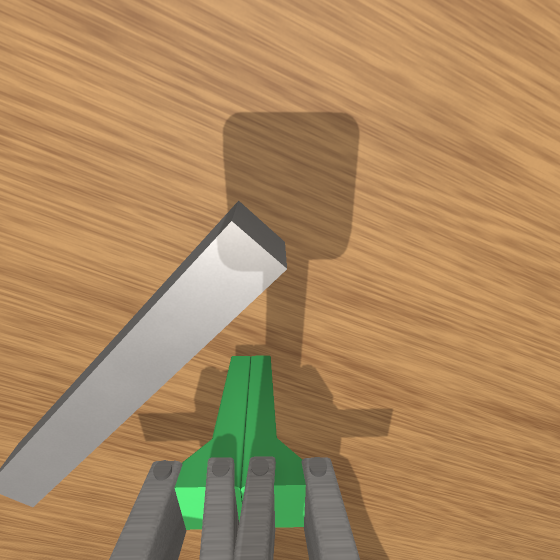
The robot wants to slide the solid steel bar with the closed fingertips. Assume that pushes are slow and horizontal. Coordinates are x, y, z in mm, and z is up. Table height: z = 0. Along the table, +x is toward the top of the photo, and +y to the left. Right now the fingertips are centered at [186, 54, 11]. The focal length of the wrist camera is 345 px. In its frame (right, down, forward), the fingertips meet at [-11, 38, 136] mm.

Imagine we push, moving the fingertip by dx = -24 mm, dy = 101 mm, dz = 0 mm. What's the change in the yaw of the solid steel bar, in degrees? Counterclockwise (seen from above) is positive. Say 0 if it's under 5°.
-14

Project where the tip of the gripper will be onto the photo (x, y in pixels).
[15, 422]

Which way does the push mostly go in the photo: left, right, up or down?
left

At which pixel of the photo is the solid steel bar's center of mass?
[120, 377]
